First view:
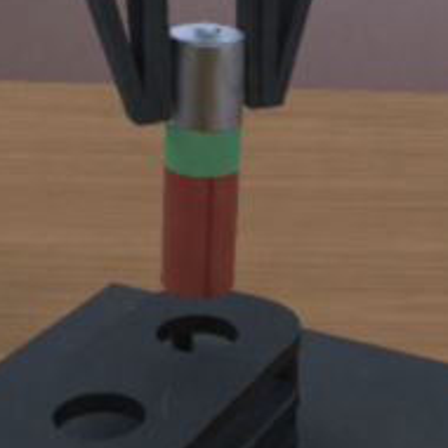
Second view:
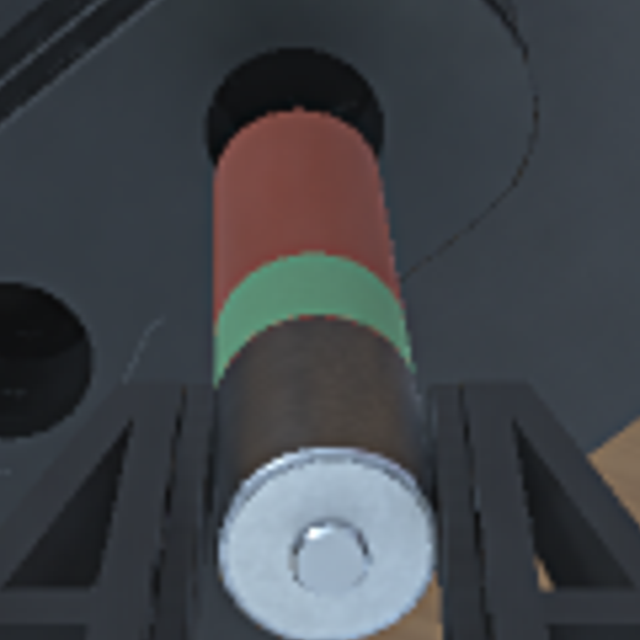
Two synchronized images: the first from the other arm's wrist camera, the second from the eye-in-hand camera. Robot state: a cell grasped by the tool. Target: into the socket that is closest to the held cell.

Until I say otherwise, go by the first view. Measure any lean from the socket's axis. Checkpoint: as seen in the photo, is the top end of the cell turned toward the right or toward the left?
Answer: right
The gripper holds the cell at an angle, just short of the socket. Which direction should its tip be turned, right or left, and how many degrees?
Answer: Right, 2.2 degrees
